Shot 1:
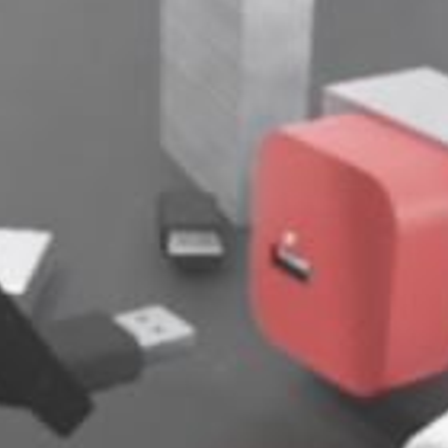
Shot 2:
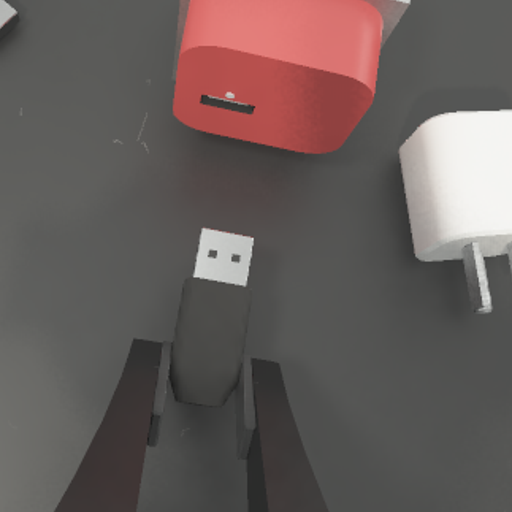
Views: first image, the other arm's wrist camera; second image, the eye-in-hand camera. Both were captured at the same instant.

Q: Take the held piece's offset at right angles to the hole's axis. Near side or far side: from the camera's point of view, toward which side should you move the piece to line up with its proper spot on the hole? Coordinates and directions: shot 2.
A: Near side

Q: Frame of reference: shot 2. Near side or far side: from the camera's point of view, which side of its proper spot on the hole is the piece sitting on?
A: Far side

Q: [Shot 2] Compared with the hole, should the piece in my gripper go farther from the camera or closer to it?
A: It should go closer to the camera.

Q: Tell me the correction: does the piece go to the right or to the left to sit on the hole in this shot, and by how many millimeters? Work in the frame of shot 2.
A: To the left, 5.0 millimeters
